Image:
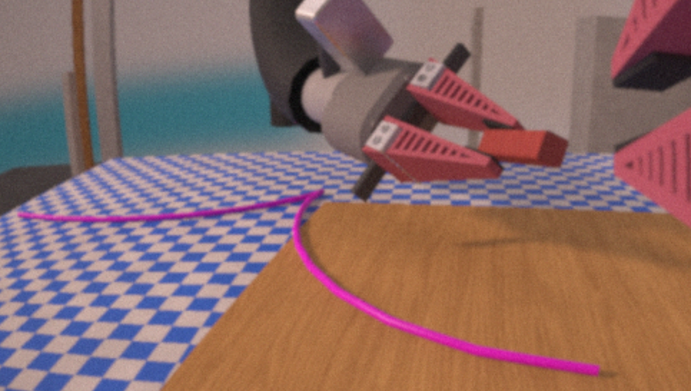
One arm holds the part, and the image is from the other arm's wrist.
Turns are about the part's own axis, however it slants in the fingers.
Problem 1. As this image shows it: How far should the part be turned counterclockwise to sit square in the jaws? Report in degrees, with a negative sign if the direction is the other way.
-16
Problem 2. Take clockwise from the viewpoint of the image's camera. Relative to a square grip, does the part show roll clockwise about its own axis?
No
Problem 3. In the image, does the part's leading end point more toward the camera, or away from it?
Toward
